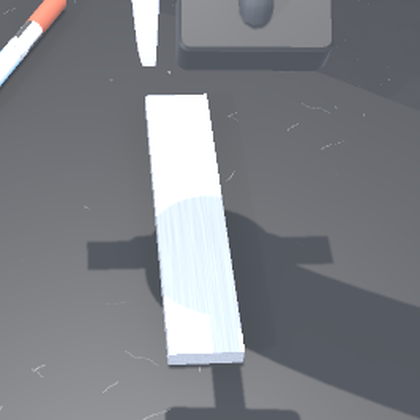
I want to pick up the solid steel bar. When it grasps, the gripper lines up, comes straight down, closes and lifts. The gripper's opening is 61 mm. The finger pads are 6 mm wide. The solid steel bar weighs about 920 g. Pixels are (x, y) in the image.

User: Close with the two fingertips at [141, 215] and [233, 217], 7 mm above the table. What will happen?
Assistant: It's held firmly, and lifts cleanly.
